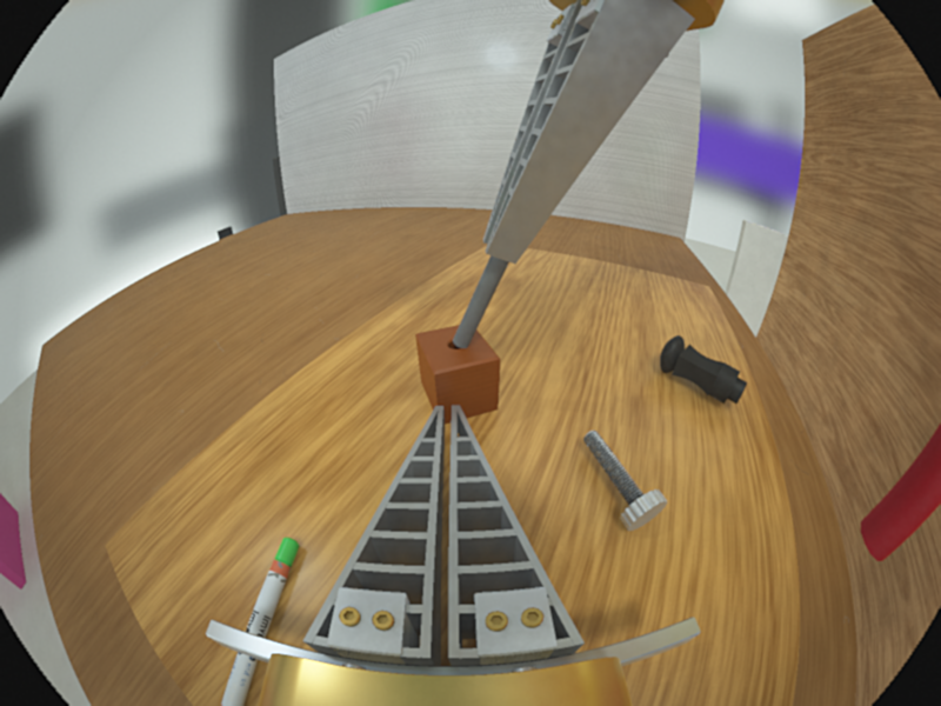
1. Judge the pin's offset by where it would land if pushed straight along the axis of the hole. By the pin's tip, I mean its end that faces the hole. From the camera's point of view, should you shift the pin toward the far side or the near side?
The far side
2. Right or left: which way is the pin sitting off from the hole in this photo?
right
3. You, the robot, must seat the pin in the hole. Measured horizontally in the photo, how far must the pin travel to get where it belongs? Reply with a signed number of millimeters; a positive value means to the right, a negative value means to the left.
-2 mm
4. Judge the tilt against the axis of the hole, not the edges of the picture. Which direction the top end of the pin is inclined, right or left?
It is inclined to the right.
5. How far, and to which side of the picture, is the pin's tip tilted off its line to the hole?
21° to the left
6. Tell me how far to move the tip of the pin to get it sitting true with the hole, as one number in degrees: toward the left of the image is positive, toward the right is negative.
-21°
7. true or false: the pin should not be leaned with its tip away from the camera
true
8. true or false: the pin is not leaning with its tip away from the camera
false
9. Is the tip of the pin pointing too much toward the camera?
No
